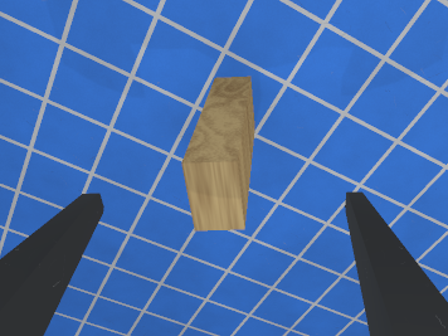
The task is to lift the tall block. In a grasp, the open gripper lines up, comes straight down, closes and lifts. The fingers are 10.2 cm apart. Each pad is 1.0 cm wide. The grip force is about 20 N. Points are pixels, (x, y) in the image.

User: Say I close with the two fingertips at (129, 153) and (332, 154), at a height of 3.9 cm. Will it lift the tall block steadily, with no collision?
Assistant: Yes.
